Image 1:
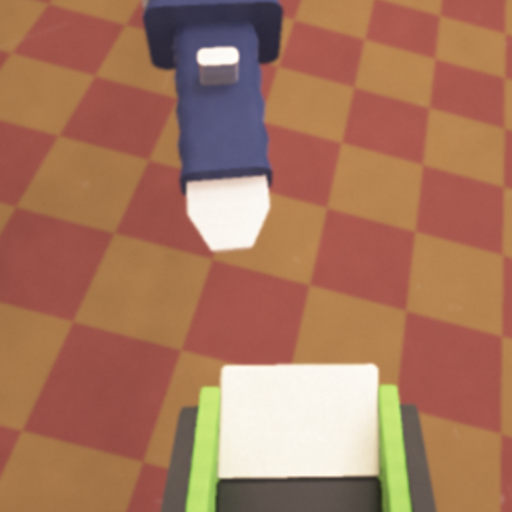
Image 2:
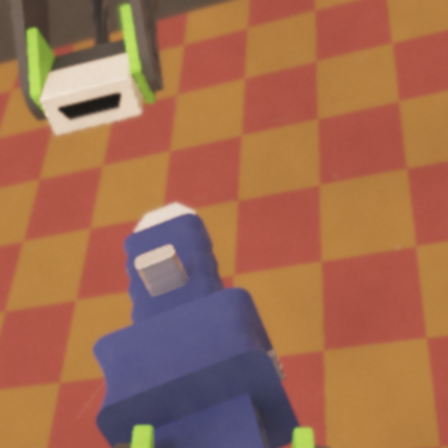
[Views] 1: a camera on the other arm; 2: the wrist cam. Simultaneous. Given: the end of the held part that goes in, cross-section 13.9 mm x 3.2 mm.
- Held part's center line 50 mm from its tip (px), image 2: (196, 389)
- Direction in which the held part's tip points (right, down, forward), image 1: [0.13, 0.89, -0.44]
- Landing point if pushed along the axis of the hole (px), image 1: (225, 388)
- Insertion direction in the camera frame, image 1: [0.01, 0.89, -0.45]
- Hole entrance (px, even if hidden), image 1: (299, 371)
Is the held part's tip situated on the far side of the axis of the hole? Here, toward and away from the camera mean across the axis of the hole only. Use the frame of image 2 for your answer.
Yes
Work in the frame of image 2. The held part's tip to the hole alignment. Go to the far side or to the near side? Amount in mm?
Near side, 10.8 mm
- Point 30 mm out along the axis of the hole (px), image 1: (300, 171)
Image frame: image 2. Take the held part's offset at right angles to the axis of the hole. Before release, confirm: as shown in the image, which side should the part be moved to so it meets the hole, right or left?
Left
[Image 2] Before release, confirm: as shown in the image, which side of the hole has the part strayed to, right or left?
Right
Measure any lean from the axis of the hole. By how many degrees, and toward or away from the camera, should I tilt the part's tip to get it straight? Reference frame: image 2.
3 degrees, toward the camera.
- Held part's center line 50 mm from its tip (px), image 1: (212, 9)
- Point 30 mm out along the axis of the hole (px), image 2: (77, 180)
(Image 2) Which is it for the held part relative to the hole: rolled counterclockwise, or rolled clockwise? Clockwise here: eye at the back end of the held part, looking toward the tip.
Counterclockwise
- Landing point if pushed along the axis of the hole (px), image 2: (163, 155)
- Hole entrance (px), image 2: (91, 107)
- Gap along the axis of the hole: 22.7 mm
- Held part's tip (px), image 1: (231, 248)
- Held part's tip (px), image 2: (162, 211)
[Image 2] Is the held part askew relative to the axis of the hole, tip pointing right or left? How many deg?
Left, 6°
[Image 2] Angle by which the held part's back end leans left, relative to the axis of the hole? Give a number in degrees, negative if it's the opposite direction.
-6
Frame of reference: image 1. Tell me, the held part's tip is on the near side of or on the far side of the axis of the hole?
Far side
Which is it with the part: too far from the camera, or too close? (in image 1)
Too far from the camera, 17.3 mm.
